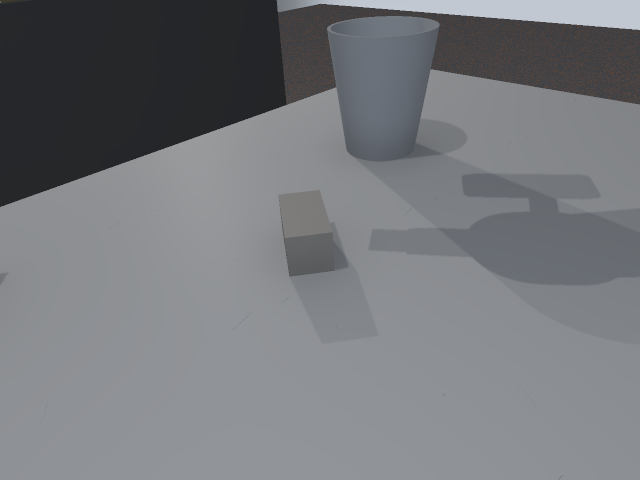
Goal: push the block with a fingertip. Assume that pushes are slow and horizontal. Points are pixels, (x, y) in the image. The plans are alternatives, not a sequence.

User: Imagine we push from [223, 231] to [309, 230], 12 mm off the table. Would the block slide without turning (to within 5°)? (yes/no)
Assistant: no

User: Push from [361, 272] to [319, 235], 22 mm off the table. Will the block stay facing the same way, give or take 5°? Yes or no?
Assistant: Yes

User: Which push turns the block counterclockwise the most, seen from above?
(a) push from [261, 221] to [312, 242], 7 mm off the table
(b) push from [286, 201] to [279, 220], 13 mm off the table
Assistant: (b)

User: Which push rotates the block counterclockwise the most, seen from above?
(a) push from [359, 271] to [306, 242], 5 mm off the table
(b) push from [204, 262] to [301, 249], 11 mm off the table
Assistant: (b)
